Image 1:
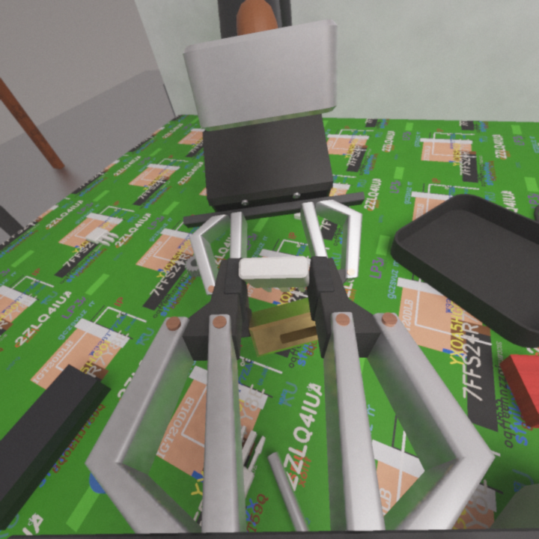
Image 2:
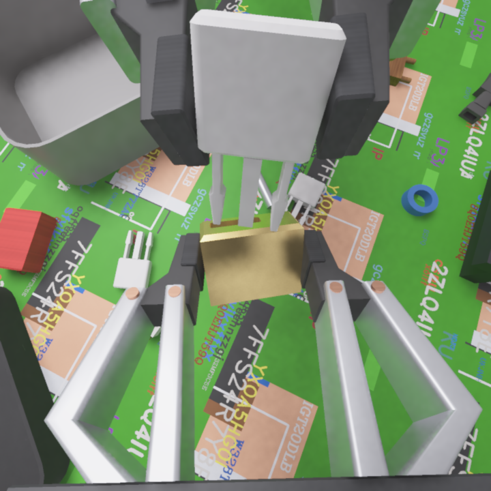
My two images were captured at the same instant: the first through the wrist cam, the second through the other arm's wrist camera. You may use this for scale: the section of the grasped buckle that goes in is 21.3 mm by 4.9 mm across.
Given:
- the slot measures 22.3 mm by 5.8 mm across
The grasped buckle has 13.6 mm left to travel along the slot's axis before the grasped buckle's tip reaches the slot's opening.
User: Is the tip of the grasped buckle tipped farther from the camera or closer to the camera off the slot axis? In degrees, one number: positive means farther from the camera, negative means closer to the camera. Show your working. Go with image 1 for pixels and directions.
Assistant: Tip at (285, 287)
30 mm back along its center line: (278, 276)
If it were straight, that would be at (291, 301)
The difference has a component of 26.8 px closer to the camera
At about 2.36 px/mm, that's 26.8 / 2.36 = 11.4 mm
Its tail end leans asin(11.4 / 30) = 22° that way, so its tip points farther from the camera
=> +22

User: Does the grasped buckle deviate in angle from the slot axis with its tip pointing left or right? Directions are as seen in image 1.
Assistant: right

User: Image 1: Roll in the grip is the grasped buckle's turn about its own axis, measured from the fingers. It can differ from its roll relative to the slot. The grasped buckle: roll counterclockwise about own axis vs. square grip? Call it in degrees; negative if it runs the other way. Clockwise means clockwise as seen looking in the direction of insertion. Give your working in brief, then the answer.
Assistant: Across its tip, its midline runs from (267, 287) to (304, 287)
Square in the fingers, that would run from (267, 288) to (304, 286)
So it's rolled about 2° clockwise
=> -2

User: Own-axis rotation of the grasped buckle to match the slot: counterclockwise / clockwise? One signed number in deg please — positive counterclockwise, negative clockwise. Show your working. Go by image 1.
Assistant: Across its tip, its midline runs from (267, 287) to (304, 287)
Matched to the slot, that would run from (268, 292) to (303, 282)
So it's rolled about 14° clockwise
=> +14

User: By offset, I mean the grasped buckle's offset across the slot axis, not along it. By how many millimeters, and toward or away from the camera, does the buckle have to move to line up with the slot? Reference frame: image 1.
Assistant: 31.8 mm away from the camera.

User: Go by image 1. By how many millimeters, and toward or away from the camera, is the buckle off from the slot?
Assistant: 31.8 mm toward the camera.
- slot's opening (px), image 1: (298, 334)
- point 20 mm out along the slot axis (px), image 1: (303, 348)
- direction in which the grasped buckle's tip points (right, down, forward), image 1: [0.18, 0.24, 0.95]
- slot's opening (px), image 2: (235, 222)
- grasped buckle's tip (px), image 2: (245, 222)
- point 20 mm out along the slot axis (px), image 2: (231, 176)
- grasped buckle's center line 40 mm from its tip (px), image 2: (263, 66)
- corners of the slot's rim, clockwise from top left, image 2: (209, 222), (258, 216), (261, 221), (210, 228)
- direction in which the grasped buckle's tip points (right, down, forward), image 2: [-0.07, 0.65, 0.75]
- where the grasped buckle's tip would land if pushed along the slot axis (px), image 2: (248, 260)
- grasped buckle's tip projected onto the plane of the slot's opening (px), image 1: (284, 283)

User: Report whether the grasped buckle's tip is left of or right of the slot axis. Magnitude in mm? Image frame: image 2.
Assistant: right, 3.8 mm
